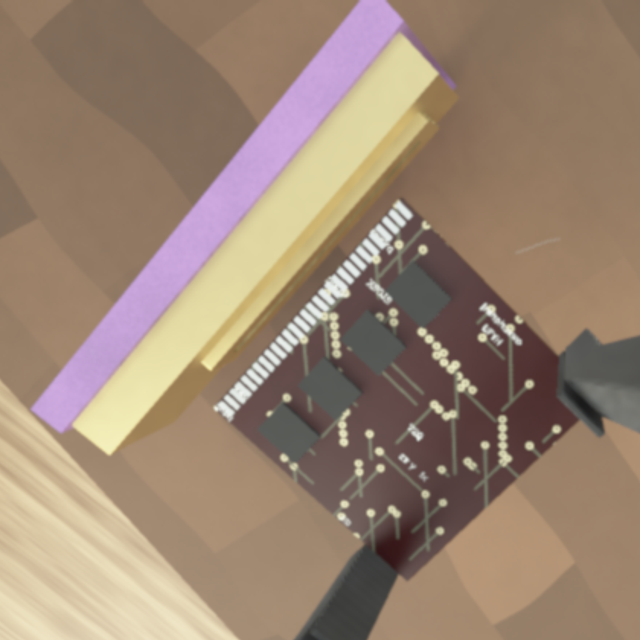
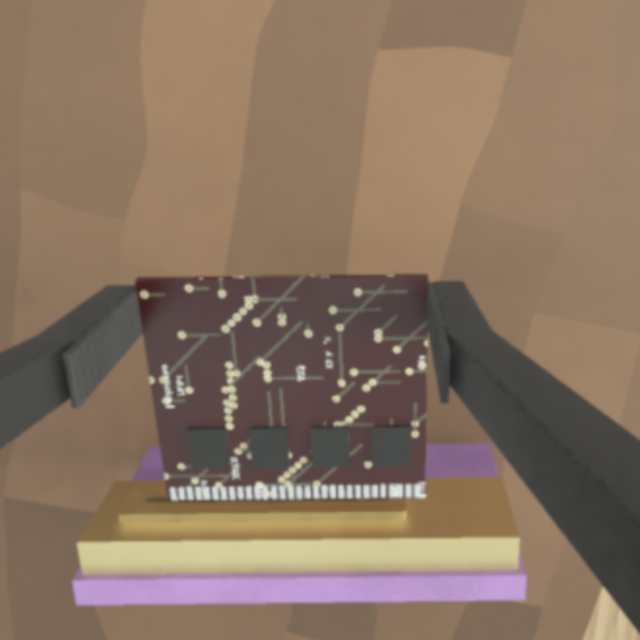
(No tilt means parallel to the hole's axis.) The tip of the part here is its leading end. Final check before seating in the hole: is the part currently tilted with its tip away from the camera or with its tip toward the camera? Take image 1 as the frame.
It is tilted with its tip 3° away from the camera.

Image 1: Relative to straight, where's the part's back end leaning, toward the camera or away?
It's leaning toward the camera.

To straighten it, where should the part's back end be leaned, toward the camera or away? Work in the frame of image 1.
It should be leaned away from the camera.

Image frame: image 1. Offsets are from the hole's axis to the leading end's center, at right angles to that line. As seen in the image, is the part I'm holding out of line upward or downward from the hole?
downward

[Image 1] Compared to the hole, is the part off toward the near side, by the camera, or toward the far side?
Toward the near side, 4.8 mm.
